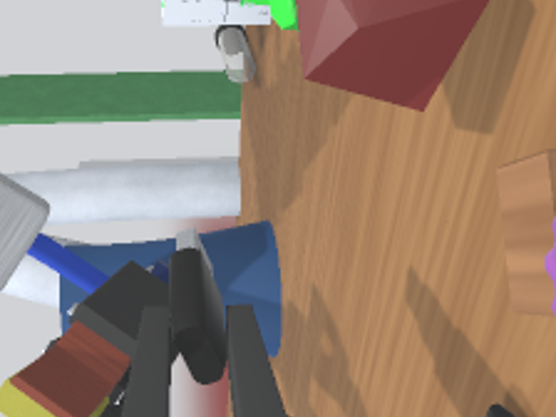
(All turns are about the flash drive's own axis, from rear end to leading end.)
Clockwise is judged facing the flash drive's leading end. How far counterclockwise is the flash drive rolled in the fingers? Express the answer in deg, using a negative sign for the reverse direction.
-21
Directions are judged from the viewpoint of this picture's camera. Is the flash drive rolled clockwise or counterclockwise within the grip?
counterclockwise
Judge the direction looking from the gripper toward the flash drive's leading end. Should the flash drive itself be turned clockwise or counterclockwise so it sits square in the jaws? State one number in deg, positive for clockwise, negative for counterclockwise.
21
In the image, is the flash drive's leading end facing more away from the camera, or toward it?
away
